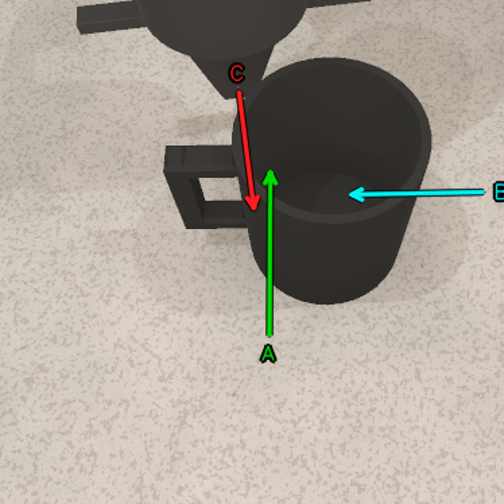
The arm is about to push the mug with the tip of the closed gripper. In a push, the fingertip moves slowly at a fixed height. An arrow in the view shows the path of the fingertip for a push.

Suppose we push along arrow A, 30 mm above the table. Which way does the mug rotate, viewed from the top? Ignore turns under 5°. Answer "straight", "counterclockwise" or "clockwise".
clockwise

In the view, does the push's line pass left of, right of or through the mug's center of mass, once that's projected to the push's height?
Left of it

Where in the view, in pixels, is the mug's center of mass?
[312, 198]

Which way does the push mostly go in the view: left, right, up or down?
up

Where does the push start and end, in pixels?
From [269, 334] to [270, 172]
